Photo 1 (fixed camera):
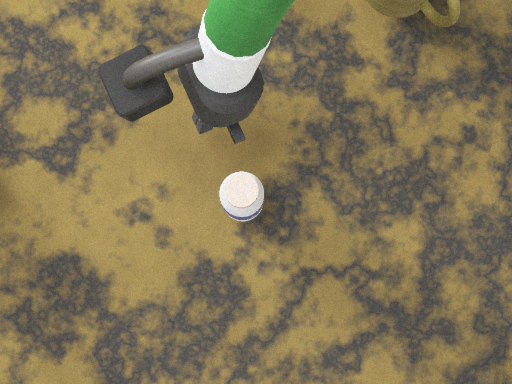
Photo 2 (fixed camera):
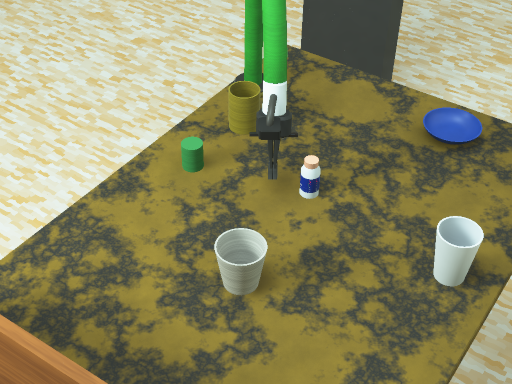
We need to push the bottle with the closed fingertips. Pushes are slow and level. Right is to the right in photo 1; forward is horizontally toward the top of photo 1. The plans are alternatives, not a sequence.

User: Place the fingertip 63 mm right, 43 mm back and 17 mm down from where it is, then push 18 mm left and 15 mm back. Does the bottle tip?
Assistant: No

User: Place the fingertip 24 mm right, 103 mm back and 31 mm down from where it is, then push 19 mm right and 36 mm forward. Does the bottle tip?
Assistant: No.

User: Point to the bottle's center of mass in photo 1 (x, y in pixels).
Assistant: (242, 196)

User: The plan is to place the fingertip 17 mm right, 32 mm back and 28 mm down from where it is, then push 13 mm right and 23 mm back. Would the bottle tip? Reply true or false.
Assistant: false

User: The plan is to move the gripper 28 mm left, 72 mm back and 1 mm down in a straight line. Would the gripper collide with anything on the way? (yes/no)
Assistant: no

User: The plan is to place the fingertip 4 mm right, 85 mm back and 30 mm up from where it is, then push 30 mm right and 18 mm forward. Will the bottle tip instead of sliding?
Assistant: Yes
